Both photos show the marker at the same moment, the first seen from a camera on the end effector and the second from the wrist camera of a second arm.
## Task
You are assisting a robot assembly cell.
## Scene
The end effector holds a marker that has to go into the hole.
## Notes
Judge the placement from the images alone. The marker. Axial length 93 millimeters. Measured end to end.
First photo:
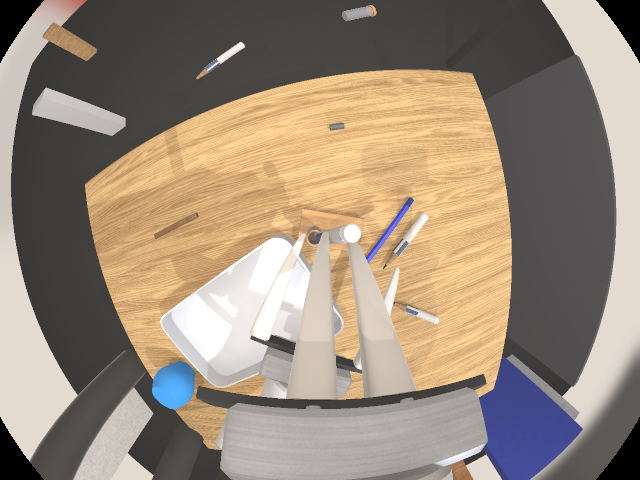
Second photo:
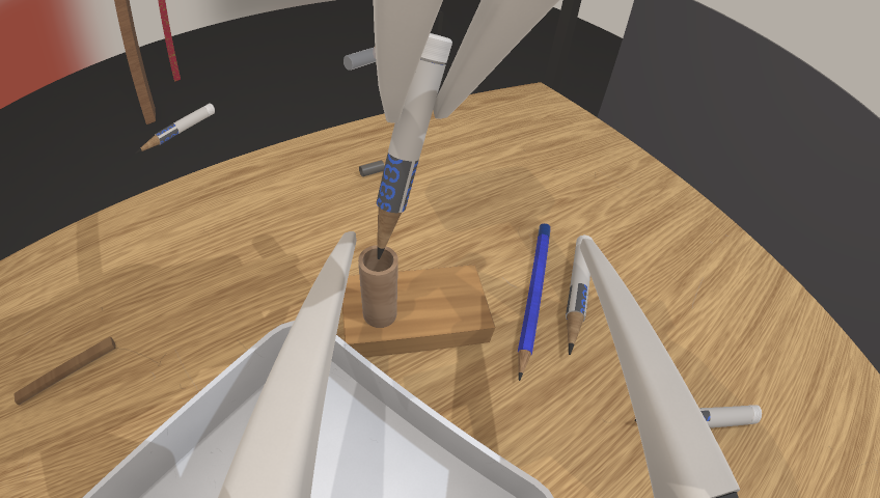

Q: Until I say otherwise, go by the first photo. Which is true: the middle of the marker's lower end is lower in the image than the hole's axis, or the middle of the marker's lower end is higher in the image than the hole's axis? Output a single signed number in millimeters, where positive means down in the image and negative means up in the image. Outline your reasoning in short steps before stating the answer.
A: Leading end at (314, 238), hole at (314, 238)
Gap along the axis ≈ 1.2 mm
Pushed straight in, it lands at (314, 238)
Its miss has a component of 0.5 px down in the image
Scale that way ≈ 0.98 px/mm
Offset = 0.5 / 0.98 = 0.5 mm
Answer: 0.5

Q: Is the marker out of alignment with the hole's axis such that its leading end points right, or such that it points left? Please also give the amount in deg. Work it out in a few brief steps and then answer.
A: Leading end at (314, 238)
50 mm back along its center line: (330, 236)
If it were straight, that would be at (314, 247)
The difference has a component of 16.1 px right
At about 1.26 px/mm, that's 16.1 / 1.26 = 12.8 mm
Its rear end leans asin(12.8 / 50) = 15° that way, so its leading end points left
Answer: Left, 15°

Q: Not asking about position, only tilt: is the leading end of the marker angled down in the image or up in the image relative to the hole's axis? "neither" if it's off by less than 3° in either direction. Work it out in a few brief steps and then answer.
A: Leading end at (314, 238)
50 mm back along its center line: (330, 236)
If it were straight, that would be at (314, 247)
The difference has a component of 11.0 px up in the image
At about 1.25 px/mm, that's 11.0 / 1.25 = 8.8 mm
Its rear end leans asin(8.8 / 50) = 10° that way, so its leading end points down in the image
Answer: Down
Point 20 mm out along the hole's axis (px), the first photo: (314, 241)
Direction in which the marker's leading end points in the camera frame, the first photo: [-0.28, 0.03, 0.96]
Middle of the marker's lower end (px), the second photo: (378, 258)
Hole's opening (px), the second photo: (378, 259)
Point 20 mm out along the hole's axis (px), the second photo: (377, 225)
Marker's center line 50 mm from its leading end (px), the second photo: (405, 148)
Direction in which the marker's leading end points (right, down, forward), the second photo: [-0.27, 0.82, 0.51]
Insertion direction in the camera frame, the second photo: [-0.10, 0.68, 0.73]
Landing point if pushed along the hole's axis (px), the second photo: (378, 260)

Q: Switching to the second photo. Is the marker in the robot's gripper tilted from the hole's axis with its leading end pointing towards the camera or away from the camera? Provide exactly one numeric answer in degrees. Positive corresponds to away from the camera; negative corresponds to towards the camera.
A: -14

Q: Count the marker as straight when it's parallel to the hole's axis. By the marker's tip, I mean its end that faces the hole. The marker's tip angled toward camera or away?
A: toward
